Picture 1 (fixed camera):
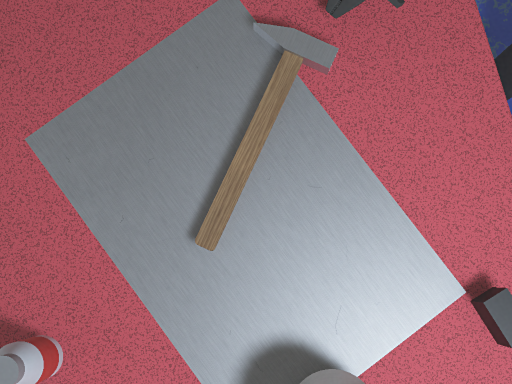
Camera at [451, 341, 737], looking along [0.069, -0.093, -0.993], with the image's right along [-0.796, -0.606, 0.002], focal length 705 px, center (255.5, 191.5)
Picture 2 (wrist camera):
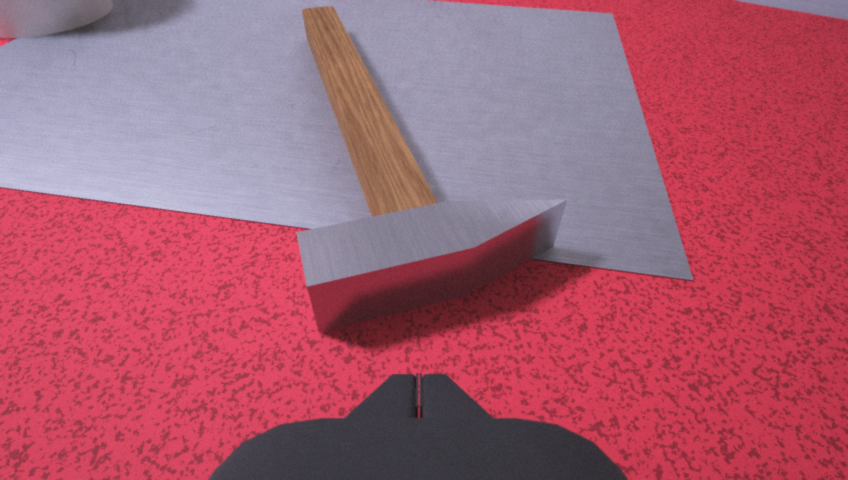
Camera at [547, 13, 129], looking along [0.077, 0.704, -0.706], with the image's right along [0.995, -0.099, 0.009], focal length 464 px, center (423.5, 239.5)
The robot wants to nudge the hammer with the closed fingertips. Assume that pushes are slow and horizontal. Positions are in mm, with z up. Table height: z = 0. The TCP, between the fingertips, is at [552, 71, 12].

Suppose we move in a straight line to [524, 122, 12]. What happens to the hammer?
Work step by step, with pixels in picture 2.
The push goes from [419, 391] to [323, 258].
In picture 2, it goes mostly up.
The center of mass is at [404, 225].
The push's line passes left of the center of mass.
Pushing up, left of the center of mass, turns it clockwise.
Answer: It slides, and turns clockwise by about 25° (seen from above).
